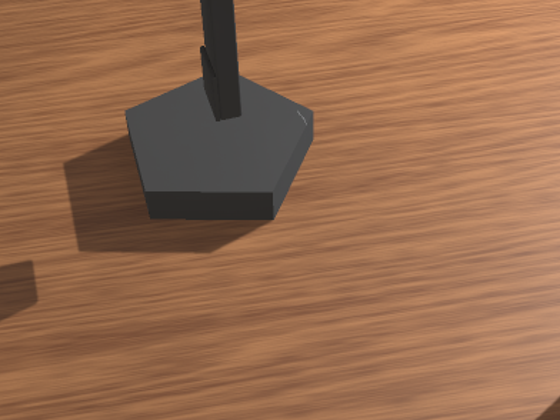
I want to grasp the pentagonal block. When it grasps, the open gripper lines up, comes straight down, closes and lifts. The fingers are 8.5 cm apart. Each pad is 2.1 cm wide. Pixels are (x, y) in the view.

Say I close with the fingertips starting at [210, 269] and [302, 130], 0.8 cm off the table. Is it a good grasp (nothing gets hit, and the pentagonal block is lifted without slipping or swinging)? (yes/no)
no
